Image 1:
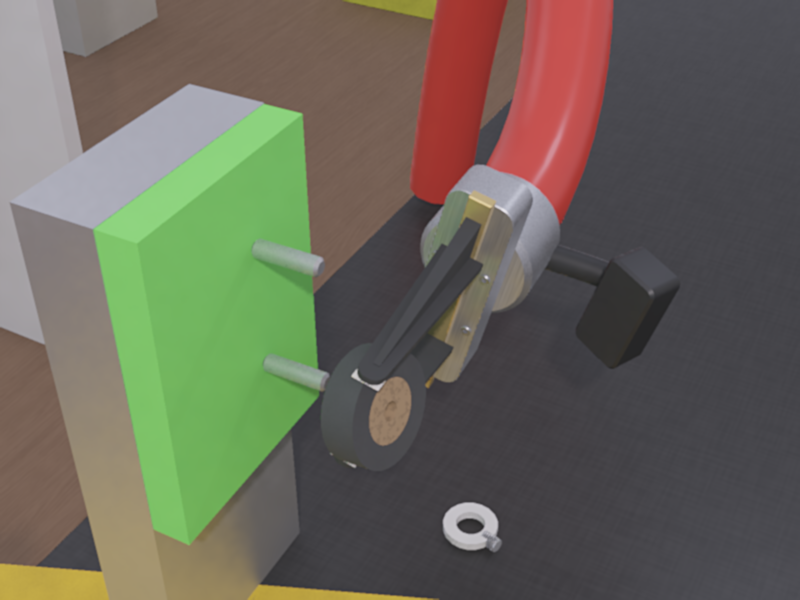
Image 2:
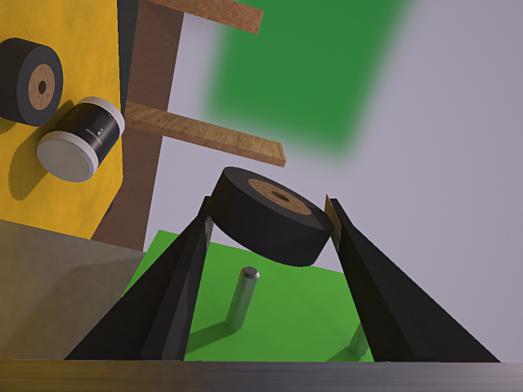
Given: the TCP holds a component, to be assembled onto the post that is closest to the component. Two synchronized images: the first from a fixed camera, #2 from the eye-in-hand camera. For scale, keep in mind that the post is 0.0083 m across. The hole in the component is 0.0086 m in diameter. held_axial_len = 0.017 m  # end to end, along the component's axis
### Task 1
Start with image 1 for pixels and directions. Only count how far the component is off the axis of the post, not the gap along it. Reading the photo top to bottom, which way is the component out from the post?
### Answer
Toward the bottom
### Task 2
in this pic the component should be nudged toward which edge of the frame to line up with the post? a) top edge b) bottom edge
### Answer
a
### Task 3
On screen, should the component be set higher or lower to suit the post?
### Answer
higher
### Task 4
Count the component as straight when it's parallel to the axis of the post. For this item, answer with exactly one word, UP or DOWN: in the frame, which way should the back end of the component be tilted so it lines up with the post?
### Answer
DOWN
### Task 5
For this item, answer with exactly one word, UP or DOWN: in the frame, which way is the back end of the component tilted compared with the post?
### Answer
UP
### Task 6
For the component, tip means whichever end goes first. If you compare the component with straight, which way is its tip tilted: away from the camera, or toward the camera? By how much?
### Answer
Away from the camera, 13 degrees
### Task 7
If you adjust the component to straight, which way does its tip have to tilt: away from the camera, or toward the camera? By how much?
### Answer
Toward the camera, 13 degrees
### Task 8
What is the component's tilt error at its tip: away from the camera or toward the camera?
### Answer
The tip is off by 13° away from the camera.
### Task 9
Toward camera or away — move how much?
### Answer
3 mm away from the camera.
